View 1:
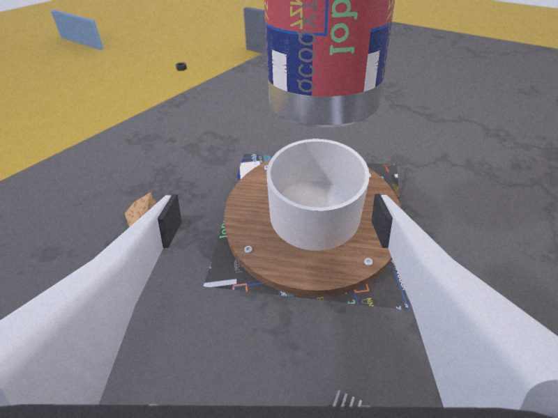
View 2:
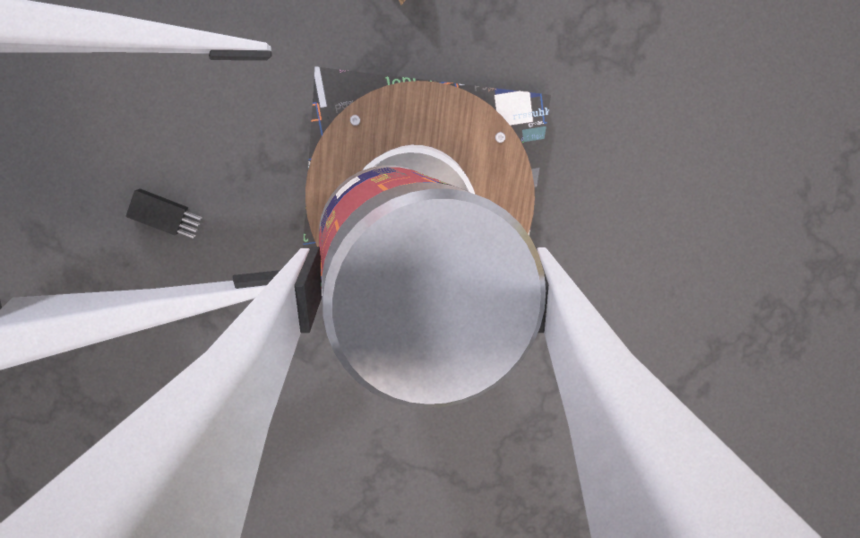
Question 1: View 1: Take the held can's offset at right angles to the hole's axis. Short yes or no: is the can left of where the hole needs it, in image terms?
No
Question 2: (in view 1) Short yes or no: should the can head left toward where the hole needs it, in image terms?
Yes
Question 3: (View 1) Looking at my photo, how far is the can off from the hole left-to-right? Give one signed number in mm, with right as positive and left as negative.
+1.0 mm
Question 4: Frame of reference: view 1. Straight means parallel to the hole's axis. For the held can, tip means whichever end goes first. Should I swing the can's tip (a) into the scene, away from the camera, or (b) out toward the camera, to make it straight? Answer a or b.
a
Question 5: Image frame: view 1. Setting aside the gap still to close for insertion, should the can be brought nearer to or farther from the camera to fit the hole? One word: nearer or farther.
farther
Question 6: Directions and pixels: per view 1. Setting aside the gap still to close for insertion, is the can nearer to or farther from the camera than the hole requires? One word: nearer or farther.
nearer
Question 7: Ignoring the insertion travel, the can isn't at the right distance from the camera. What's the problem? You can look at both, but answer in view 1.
It's too close to the camera.
